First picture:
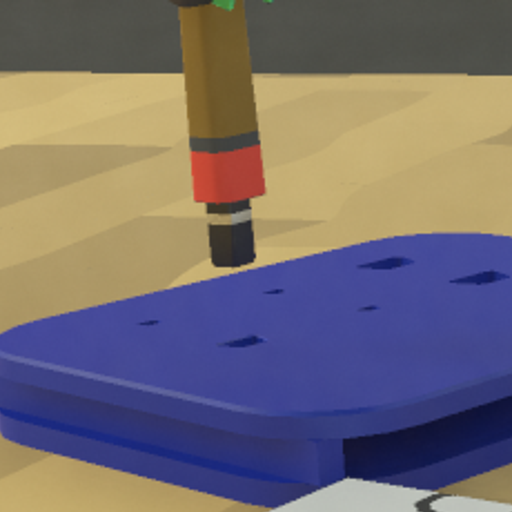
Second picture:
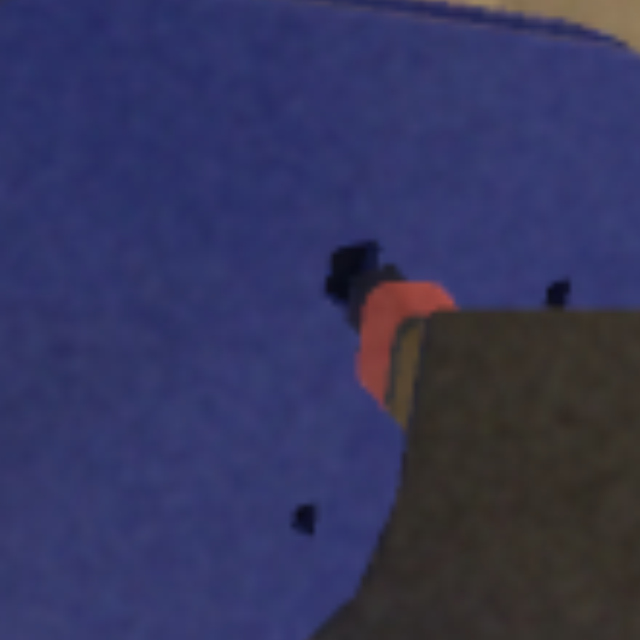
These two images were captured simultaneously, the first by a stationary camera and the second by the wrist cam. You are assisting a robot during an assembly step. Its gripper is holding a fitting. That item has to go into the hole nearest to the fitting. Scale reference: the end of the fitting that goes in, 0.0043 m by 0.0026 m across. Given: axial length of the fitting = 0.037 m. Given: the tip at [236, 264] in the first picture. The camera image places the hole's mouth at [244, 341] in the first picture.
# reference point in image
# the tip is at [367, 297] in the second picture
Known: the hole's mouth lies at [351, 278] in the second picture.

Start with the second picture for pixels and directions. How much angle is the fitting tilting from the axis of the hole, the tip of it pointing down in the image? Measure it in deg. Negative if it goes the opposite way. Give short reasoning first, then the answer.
Tip at [367, 297]
10 mm back along its center line: [424, 361]
If it were straight, that would be at [422, 364]
The difference has a component of 2.3 px up in the image
At about 17.39 px/mm, that's 2.3 / 17.39 = 0.1 mm
Its rear end leans asin(0.1 / 10) = 1° that way, so its tip points down in the image
Answer: 1
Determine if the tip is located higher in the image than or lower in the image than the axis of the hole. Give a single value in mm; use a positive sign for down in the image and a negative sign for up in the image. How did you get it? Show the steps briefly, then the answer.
Tip at [367, 297], hole at [351, 278]
Gap along the axis ≈ 8.0 mm
Pushed straight in, it lands at [330, 250]
Its miss has a component of 30.4 px up in the image
Scale that way ≈ 15.29 px/mm
Offset = 30.4 / 15.29 = 2.0 mm
Answer: -2.0
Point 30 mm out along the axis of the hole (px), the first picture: [218, 22]
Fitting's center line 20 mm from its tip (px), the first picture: [215, 47]
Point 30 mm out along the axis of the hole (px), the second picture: [527, 493]
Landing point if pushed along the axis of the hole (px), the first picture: [243, 347]
